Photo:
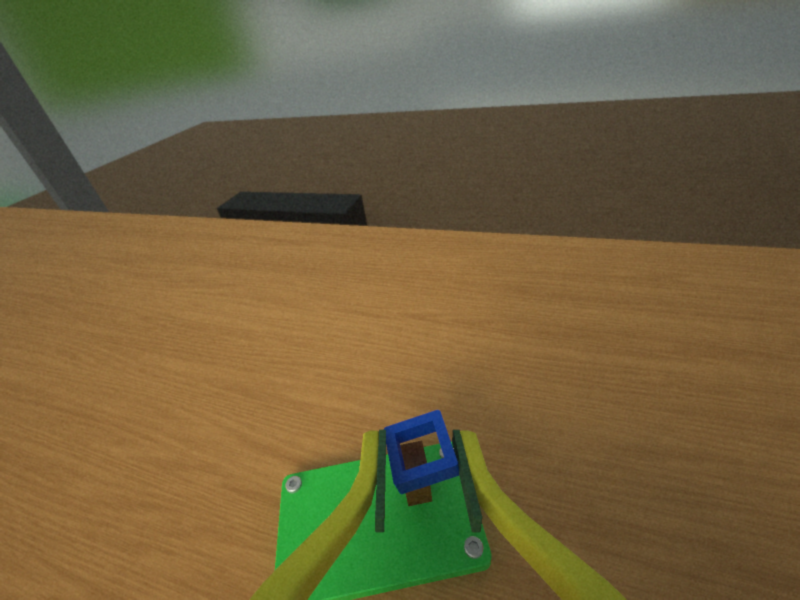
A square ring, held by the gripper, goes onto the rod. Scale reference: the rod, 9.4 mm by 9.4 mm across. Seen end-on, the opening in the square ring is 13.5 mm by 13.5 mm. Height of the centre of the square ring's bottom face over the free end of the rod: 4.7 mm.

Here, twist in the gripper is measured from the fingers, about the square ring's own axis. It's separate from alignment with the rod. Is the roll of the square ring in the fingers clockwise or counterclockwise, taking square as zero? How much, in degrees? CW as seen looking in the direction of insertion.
Counterclockwise, 10°

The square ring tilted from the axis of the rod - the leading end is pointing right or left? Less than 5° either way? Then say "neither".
Right
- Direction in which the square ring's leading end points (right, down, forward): [0.28, 0.75, 0.60]

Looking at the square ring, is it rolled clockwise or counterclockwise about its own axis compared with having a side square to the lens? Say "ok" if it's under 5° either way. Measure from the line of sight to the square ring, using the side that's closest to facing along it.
Clockwise
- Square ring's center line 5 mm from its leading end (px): (419, 447)
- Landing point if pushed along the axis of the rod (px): (423, 462)
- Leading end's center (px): (423, 455)

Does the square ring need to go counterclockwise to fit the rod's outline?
No

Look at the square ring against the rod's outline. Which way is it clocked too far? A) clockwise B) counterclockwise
B
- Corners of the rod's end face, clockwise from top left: (396, 445), (422, 440), (427, 465), (400, 471)
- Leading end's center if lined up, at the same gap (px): (410, 448)

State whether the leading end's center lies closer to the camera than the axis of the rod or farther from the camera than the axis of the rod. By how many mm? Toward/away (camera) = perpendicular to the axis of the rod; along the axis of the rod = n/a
Closer, 3.2 mm
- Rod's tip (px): (411, 455)
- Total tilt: 9°
